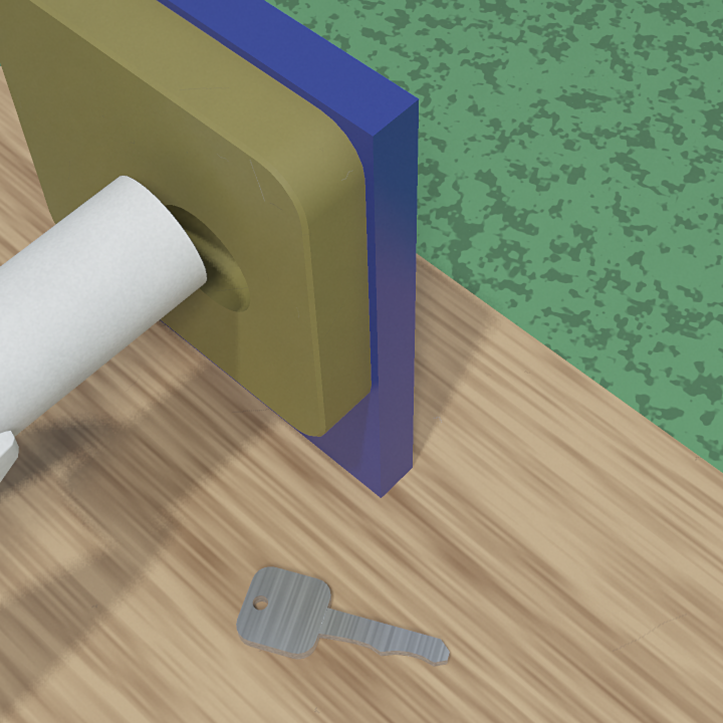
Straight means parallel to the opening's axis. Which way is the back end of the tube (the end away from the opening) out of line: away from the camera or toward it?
Away from the camera

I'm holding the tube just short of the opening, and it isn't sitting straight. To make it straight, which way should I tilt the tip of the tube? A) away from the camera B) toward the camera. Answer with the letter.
A

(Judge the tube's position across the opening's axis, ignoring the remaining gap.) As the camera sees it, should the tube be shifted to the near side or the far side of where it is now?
the far side

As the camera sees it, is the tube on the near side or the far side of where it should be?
the near side

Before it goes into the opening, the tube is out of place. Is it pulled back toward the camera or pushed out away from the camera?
Pulled back

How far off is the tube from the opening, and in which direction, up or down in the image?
10.3 mm up
